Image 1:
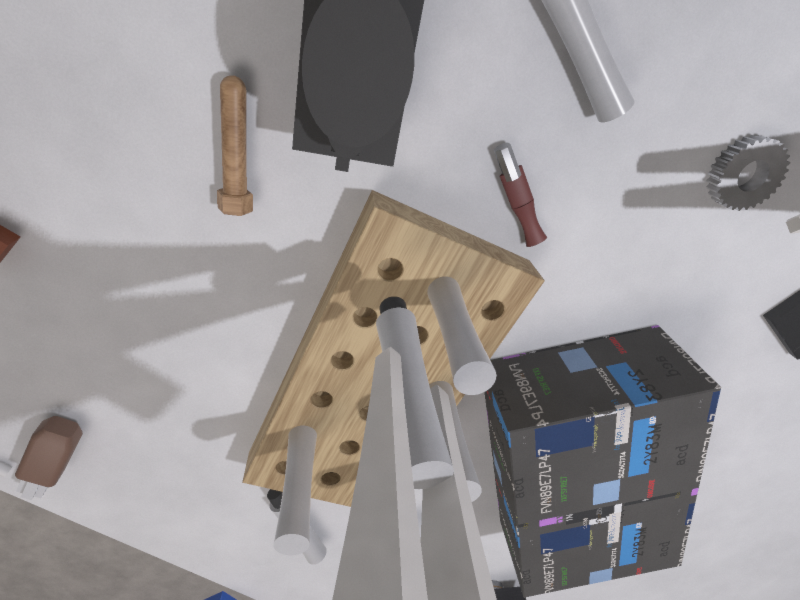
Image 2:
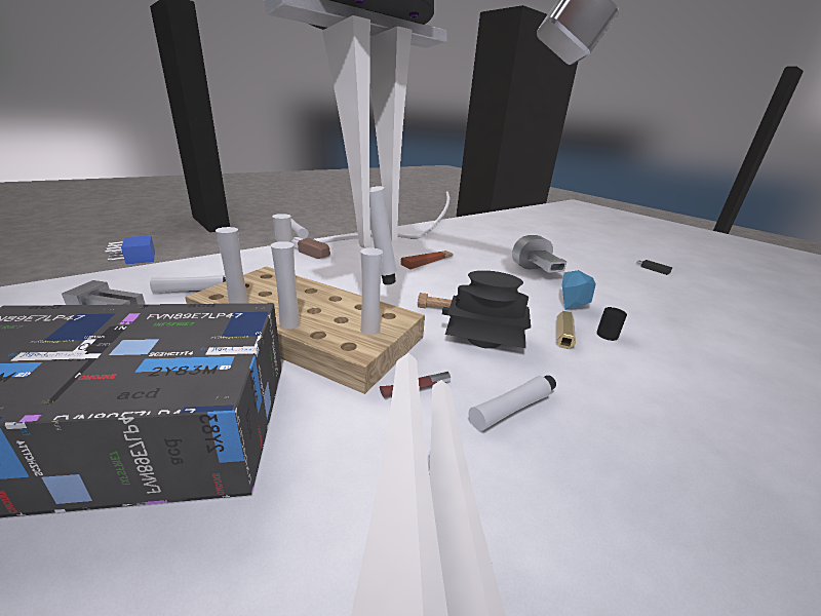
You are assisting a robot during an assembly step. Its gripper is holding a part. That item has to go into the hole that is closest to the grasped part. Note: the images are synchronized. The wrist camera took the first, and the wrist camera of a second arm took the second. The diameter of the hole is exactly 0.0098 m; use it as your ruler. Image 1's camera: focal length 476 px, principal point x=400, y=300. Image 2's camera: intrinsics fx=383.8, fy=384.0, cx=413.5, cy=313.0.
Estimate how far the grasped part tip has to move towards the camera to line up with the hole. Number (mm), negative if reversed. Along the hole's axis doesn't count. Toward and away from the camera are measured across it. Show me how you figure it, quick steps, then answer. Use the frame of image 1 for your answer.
Image 1: leading end at x=392, y=305, hole at x=390, y=269
Image 2: leading end at x=389, y=282, hole at x=389, y=315
Let g be the gap along the axis, d the offset away from image 1's camera, and s the offset to the right in image 1
s ≈ -1.4 mm
In image 1 it looks 12.3 mm out along the axis: 0.46 g + 0.89 d + 0.01 s = 12.3
In image 2 it looks 23.2 mm out along the axis: 0.88 g - 0.03 d - 0.48 s = 23.2
Solving: g = 25.6 mm, d = 0.6 mm
Answer: 0.6
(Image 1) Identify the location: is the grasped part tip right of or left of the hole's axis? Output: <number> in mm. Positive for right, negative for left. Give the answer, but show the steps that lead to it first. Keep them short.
Leading end at x=392, y=305, hole at x=390, y=269
Gap along the axis ≈ 25.6 mm
Pushed straight in, it lands at x=387, y=271
Its miss has a component of 3.7 px left
Scale that way ≈ 2.57 px/mm
Offset = 3.7 / 2.57 = 1.4 mm
Answer: -1.4
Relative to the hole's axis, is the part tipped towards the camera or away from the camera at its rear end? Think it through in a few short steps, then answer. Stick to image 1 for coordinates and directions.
If it were straight, the part would be seen about 32° from end-on
It's seen about 43° from end-on
Its rear end leans 43 - 32 = 11° away from the camera, so its leading end points towards the camera
Answer: Away
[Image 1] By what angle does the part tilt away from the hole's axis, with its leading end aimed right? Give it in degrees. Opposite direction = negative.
-2
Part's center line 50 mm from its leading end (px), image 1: x=418, y=431
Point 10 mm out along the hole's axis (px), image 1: x=392, y=282
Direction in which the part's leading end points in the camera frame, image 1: [-0.15, -0.66, 0.74]
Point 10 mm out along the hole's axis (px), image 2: x=389, y=303
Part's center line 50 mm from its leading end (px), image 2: x=376, y=210
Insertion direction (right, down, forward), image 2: [-0.07, 0.88, 0.47]
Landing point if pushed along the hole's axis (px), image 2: x=388, y=314
